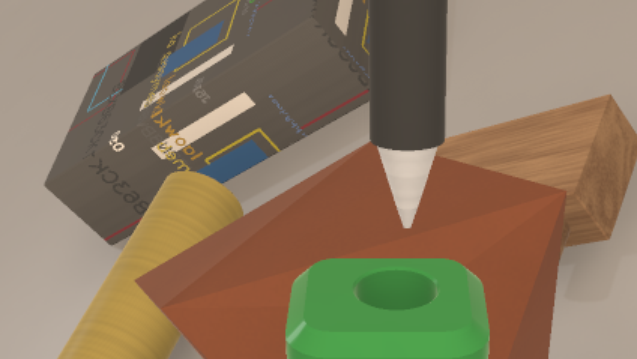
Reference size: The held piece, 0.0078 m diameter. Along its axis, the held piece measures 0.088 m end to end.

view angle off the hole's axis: 60 degrees
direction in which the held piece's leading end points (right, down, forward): [0.00, 0.90, 0.44]
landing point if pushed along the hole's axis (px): (406, 299)
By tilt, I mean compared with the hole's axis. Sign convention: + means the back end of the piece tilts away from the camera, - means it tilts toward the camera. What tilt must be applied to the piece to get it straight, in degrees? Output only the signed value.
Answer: -6
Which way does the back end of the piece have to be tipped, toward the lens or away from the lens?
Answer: Toward the lens
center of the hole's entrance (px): (396, 287)
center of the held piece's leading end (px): (407, 227)
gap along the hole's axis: 9 mm
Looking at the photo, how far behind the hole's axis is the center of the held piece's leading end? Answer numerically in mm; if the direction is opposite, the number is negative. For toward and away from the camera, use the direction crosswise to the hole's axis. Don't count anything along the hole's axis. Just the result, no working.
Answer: -3
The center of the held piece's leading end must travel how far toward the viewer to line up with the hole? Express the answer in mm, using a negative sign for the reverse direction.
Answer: -3
